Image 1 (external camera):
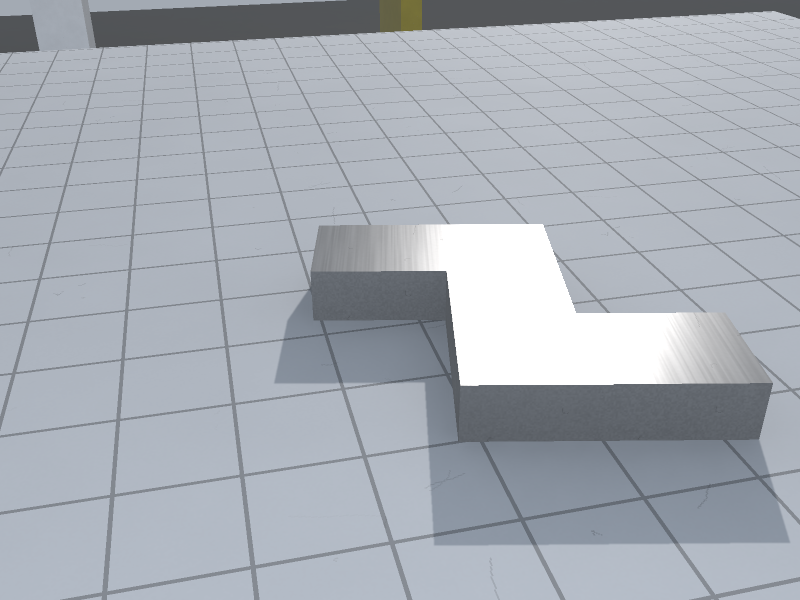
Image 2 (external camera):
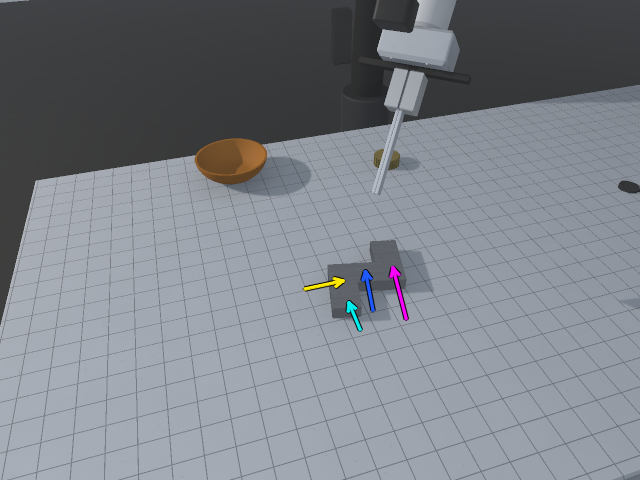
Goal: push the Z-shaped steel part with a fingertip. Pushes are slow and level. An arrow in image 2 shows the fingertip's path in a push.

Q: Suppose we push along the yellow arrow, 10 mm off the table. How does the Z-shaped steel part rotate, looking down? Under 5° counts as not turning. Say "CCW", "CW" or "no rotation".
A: no rotation

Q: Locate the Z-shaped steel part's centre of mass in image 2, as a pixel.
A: (365, 276)
